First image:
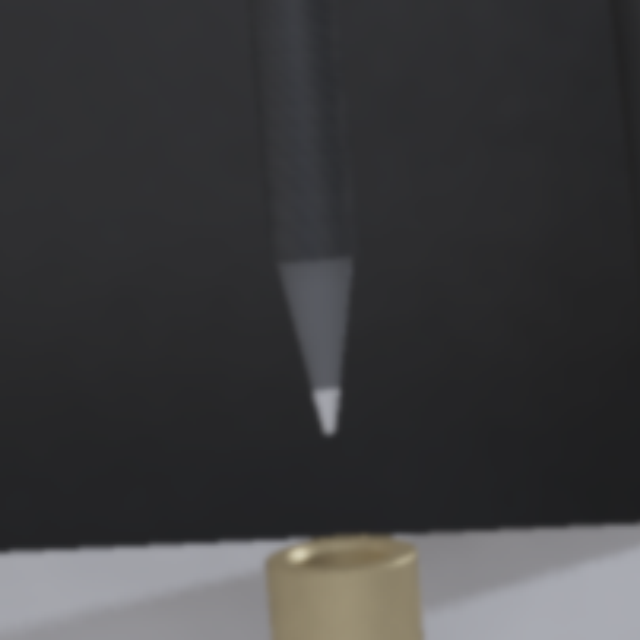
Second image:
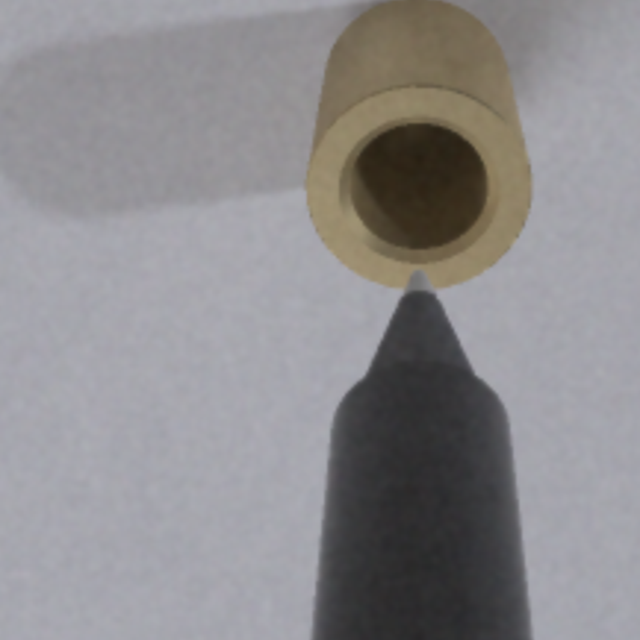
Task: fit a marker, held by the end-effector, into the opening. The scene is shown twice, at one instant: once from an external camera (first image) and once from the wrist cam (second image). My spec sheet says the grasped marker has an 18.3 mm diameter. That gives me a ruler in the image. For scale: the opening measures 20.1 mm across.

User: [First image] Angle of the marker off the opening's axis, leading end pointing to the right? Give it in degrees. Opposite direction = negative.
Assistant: 0
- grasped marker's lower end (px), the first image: (329, 431)
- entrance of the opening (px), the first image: (340, 553)
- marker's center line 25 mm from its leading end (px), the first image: (319, 312)
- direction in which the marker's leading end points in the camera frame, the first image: [0.08, 0.98, 0.20]
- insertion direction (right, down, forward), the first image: [0.08, 0.98, 0.20]
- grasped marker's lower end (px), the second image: (419, 275)
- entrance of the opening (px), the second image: (419, 191)
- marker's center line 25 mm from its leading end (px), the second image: (420, 379)
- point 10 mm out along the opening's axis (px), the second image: (420, 220)
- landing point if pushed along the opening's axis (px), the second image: (417, 191)
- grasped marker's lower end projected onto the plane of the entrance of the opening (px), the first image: (339, 554)
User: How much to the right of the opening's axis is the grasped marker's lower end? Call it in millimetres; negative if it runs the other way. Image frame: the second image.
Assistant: -0.3
